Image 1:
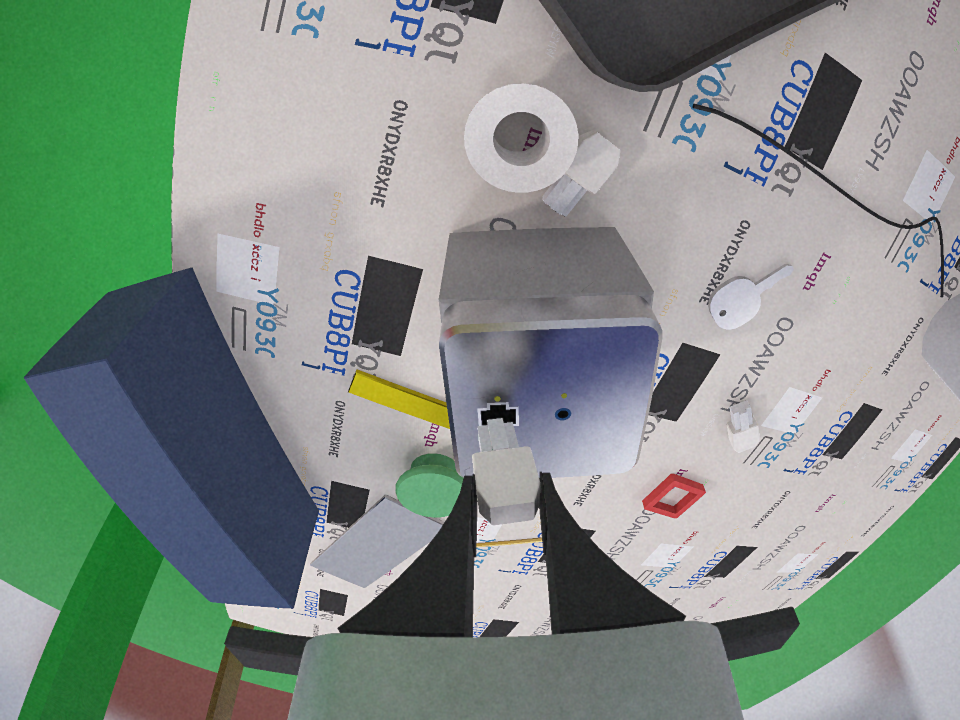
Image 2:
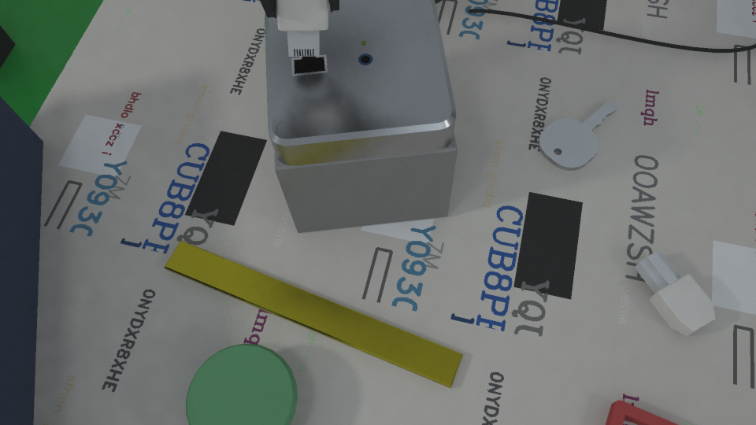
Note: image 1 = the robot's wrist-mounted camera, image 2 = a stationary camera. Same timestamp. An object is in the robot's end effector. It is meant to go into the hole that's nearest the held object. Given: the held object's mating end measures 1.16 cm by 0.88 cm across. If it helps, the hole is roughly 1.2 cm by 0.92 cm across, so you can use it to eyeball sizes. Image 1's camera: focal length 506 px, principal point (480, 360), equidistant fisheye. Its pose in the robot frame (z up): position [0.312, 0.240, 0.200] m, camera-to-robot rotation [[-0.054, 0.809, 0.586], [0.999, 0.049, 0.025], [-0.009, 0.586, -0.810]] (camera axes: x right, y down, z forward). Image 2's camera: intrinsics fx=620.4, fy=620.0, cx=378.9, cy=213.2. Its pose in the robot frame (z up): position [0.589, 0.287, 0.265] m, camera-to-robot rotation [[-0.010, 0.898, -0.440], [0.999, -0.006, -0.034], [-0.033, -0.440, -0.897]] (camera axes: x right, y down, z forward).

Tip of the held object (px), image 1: (495, 431)
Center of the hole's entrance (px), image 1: (498, 417)
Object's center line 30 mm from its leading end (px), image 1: (509, 497)
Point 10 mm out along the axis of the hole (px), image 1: (499, 437)
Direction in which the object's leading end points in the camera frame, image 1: [-0.11, -0.52, 0.85]
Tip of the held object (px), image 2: (303, 50)
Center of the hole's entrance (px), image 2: (309, 65)
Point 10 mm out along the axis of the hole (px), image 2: (305, 48)
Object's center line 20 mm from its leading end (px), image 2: (302, 9)
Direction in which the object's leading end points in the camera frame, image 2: [-0.08, 0.51, 0.86]
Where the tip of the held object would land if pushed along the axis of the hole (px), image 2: (306, 63)
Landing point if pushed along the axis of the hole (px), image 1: (495, 415)
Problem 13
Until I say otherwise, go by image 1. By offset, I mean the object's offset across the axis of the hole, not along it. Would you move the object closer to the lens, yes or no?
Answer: No
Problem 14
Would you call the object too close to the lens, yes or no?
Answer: Yes
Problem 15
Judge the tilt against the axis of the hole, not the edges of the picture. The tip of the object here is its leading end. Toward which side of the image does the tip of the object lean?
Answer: Left
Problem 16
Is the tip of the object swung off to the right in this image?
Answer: No.
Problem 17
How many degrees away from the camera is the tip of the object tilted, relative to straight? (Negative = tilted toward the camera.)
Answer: 4°
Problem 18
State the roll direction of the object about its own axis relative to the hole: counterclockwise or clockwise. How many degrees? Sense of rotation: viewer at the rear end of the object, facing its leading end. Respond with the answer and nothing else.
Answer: 0°
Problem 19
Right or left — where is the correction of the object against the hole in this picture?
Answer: Right
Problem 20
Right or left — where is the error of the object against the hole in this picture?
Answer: Left
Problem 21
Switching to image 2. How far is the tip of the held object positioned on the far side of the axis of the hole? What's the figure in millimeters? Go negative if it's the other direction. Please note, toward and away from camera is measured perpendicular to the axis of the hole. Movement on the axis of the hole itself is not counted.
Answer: +1
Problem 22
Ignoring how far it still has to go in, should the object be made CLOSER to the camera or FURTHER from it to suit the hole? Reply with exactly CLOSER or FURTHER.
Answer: CLOSER
